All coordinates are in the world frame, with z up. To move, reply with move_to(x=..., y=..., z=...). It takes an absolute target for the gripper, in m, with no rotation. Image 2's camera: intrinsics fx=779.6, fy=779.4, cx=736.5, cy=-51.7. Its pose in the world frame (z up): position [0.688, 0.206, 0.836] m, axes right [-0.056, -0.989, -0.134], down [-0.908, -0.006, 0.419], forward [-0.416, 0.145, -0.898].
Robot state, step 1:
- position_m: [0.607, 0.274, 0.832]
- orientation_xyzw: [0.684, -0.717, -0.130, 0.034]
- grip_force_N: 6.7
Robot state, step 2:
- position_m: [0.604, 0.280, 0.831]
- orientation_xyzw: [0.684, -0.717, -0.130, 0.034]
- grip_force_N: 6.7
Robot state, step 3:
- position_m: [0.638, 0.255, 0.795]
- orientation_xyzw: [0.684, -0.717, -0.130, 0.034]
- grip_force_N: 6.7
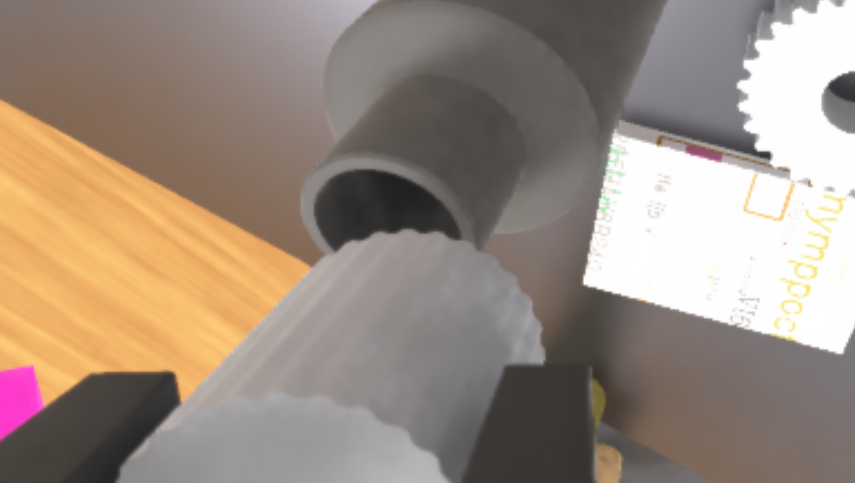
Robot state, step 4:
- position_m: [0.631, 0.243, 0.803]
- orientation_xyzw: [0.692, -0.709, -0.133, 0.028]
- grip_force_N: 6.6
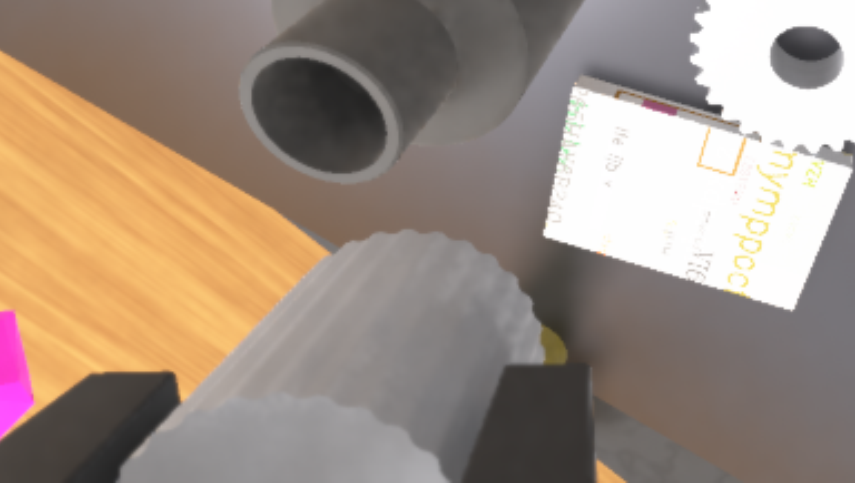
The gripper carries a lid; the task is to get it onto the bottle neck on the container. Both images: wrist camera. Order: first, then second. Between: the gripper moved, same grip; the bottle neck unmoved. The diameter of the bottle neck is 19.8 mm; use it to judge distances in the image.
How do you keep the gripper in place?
move_to(x=0.631, y=0.243, z=0.803)

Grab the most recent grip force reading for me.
6.6 N
